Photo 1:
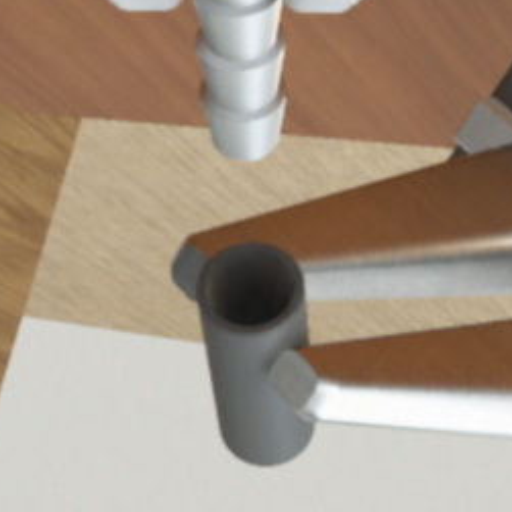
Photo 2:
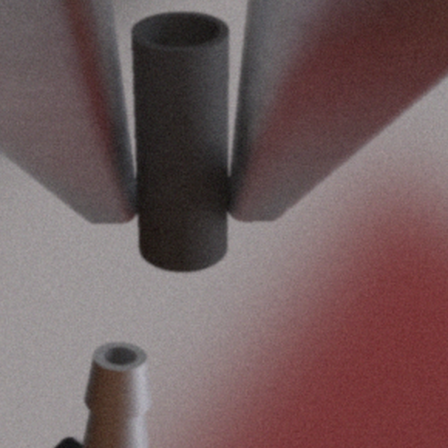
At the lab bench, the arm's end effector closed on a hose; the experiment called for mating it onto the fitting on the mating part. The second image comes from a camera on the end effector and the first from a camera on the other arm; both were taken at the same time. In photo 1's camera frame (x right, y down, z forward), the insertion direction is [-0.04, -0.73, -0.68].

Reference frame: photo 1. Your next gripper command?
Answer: Swing the hose's tail end 2.1° left and 7.0° toward the camera, pivoting on its leading end. Move the hose 9.2 mm away from the camera. Then push it straight on.

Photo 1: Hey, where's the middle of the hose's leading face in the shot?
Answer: (250, 287)

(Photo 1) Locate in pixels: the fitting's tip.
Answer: (245, 136)

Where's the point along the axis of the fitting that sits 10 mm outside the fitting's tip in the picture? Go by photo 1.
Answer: (248, 201)

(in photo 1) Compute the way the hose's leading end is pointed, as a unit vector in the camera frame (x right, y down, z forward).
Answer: [-0.07, -0.64, -0.76]

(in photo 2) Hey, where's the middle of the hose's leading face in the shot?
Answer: (183, 248)

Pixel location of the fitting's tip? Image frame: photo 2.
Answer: (120, 356)

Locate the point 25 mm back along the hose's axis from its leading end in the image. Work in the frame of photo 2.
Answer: (180, 68)

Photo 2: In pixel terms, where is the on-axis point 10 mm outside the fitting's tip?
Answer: (123, 286)

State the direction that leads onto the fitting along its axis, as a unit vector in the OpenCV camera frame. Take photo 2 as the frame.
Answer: [-0.06, 0.90, 0.43]

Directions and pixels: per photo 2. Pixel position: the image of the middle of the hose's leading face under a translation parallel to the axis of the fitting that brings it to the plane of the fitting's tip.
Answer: (177, 335)

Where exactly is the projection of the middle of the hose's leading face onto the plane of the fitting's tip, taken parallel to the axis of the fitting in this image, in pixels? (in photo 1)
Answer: (246, 205)
